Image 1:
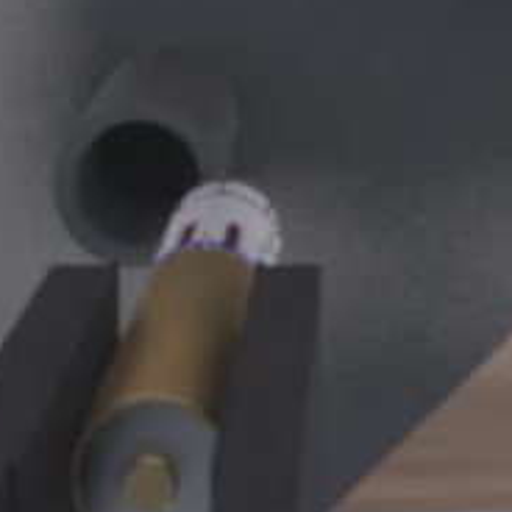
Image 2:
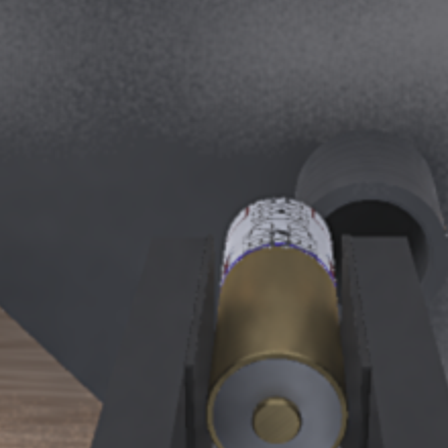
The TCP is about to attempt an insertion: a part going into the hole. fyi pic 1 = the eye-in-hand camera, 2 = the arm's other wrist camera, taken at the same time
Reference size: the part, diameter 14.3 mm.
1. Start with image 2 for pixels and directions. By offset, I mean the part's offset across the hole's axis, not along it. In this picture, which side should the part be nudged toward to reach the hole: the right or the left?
It should be nudged toward the right.
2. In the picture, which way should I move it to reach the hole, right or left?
right
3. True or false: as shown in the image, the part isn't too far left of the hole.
False
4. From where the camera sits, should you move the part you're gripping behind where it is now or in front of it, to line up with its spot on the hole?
Behind
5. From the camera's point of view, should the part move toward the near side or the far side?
Toward the far side.
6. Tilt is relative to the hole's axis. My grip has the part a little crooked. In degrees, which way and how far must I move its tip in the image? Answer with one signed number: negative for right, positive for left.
-2.4°
